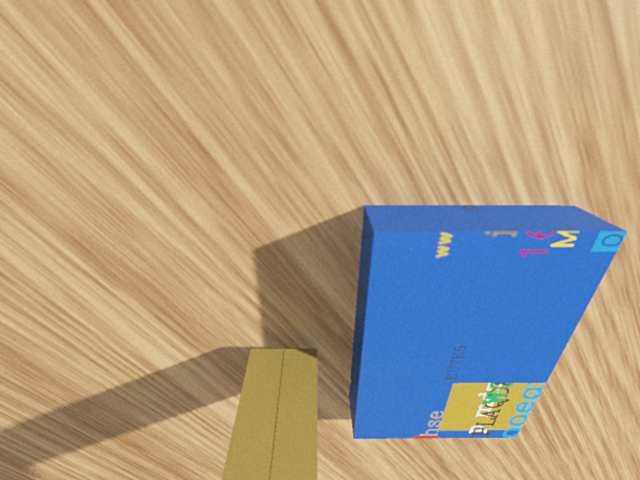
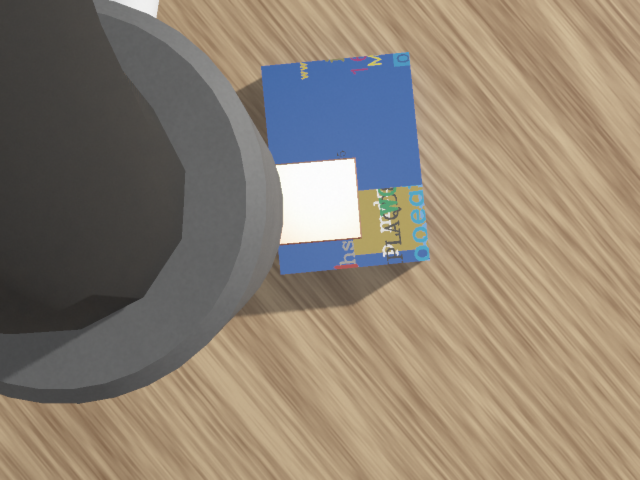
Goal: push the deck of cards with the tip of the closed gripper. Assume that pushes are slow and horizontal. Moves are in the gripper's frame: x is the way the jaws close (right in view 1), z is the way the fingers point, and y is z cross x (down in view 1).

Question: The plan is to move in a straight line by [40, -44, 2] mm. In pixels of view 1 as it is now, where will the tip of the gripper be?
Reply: [413, 260]

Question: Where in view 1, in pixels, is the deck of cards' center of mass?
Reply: [450, 336]

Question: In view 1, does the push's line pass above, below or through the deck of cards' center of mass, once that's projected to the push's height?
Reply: Above it

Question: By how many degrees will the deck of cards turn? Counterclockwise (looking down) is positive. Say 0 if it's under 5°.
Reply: -26

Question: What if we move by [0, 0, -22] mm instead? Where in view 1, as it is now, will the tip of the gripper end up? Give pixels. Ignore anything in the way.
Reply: [278, 426]

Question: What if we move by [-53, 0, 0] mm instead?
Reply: [138, 361]
